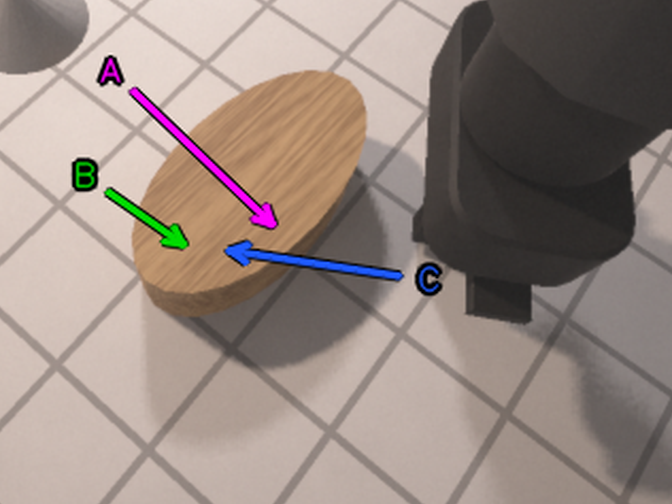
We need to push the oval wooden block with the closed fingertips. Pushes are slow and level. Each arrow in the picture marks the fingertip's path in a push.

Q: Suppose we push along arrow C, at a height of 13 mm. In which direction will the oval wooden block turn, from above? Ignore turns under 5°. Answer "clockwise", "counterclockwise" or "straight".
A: clockwise
